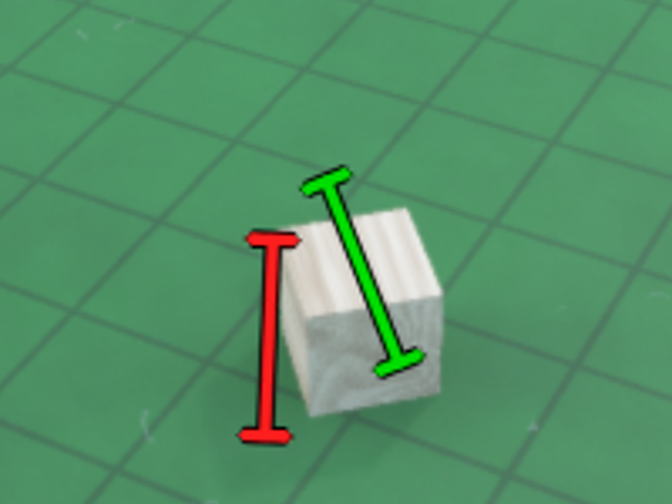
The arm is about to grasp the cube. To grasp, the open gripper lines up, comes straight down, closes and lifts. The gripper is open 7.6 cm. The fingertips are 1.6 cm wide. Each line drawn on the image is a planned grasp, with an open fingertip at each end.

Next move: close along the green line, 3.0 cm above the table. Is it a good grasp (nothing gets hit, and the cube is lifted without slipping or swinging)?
Yes.
